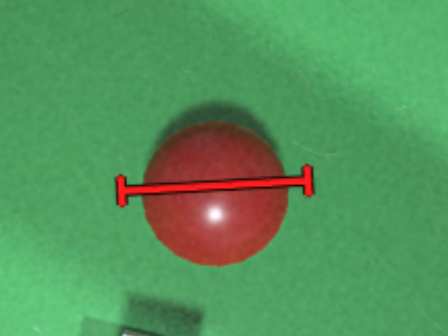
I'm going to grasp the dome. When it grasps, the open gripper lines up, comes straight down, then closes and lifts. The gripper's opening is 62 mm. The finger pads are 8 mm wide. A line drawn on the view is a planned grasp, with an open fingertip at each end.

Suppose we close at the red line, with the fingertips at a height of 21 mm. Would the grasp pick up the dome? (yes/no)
no
